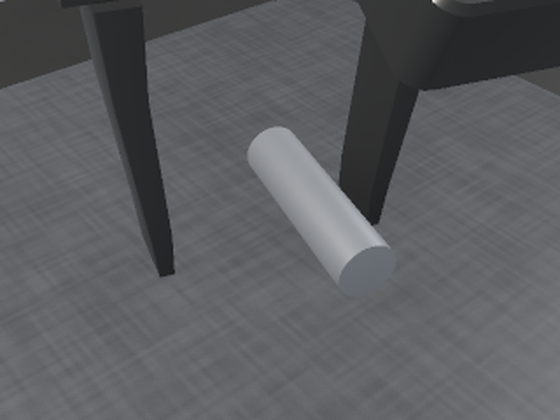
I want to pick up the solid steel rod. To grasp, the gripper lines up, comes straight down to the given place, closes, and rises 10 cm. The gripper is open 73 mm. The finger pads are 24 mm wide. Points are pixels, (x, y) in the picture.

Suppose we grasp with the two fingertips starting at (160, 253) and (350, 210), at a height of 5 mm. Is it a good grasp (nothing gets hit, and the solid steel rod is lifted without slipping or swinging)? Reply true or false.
true
